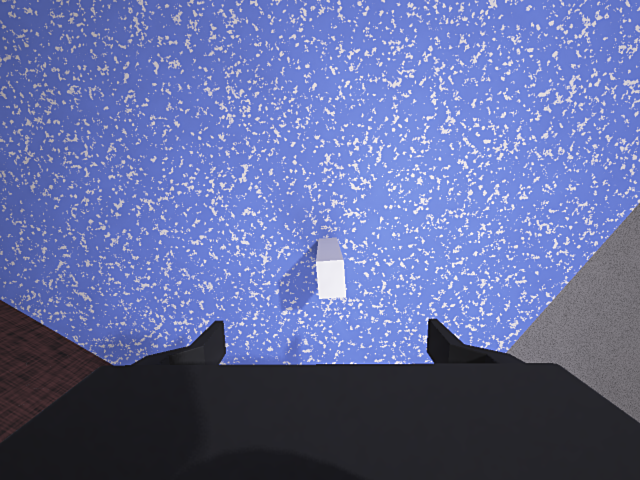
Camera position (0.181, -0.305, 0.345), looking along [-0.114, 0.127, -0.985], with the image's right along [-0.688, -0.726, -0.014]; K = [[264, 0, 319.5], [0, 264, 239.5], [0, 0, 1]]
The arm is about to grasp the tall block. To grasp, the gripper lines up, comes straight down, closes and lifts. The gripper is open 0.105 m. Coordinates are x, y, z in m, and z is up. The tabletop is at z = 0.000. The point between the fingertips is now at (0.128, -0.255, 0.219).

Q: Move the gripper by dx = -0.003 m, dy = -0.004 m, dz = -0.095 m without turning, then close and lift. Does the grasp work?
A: No
